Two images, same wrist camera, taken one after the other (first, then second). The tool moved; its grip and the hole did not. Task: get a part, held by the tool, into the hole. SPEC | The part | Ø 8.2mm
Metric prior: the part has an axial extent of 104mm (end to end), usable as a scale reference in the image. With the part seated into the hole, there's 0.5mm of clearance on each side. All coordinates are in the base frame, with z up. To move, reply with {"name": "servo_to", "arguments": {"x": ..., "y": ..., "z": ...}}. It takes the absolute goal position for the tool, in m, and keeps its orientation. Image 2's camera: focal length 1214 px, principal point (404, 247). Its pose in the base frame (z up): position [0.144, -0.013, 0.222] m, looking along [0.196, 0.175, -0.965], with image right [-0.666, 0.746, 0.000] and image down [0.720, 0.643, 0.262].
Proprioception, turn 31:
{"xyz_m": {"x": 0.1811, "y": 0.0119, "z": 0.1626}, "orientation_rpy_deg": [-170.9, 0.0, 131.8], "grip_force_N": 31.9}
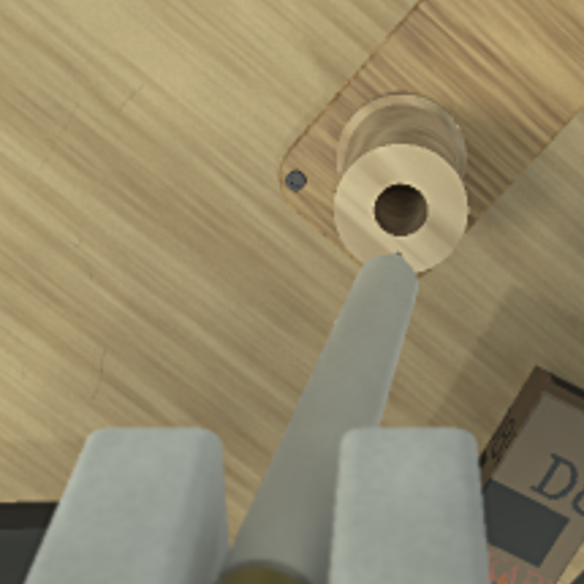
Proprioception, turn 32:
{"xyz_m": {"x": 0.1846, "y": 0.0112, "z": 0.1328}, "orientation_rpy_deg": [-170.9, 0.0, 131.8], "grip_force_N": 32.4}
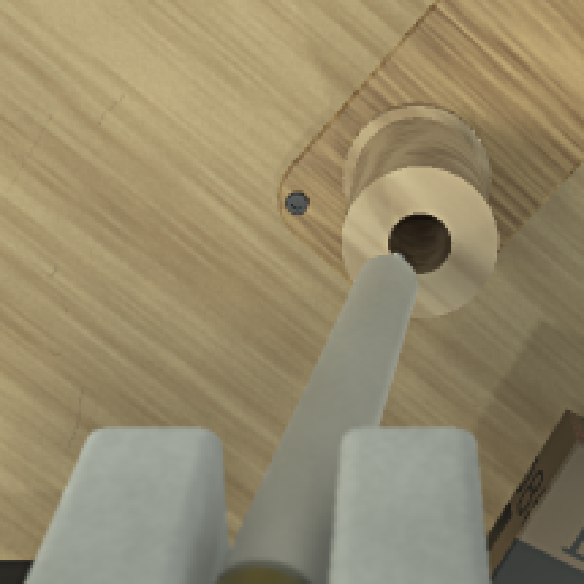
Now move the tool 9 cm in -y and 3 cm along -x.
{"name": "servo_to", "arguments": {"x": 0.1546, "y": -0.0788, "z": 0.1328}}
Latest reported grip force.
32.4 N
